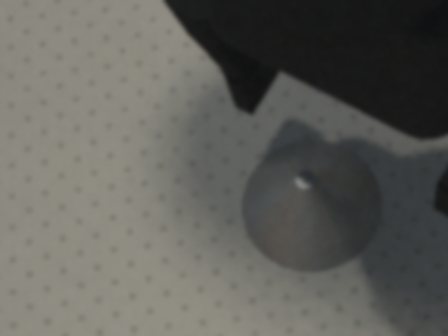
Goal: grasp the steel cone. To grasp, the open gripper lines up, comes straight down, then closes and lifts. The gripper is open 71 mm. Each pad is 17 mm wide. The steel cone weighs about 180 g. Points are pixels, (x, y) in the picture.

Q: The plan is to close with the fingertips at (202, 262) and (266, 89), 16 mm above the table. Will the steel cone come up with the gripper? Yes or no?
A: No
